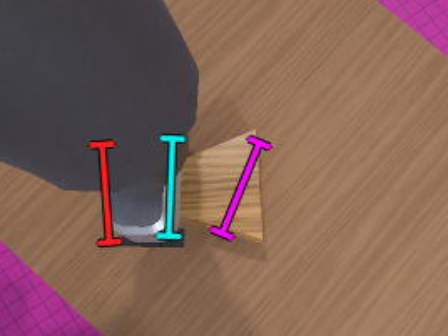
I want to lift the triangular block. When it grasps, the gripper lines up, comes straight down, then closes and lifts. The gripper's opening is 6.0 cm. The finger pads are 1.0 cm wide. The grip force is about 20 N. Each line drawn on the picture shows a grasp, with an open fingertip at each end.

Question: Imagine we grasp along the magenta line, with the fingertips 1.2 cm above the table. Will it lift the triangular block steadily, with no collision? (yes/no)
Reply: no
